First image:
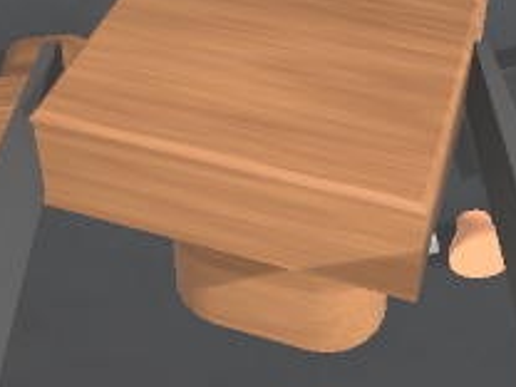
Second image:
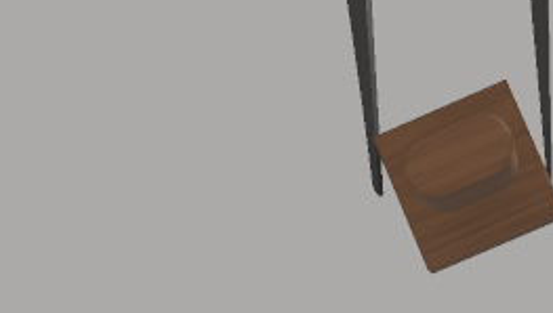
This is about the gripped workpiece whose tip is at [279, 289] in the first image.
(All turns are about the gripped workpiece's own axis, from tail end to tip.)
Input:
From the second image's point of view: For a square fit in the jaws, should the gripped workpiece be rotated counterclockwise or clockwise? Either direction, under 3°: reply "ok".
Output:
clockwise

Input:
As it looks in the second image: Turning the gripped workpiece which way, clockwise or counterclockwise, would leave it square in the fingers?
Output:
clockwise

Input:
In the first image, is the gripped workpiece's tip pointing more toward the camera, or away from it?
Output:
away

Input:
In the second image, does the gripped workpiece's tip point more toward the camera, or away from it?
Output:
toward

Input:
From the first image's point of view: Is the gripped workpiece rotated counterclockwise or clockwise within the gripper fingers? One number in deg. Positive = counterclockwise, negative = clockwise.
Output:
-18
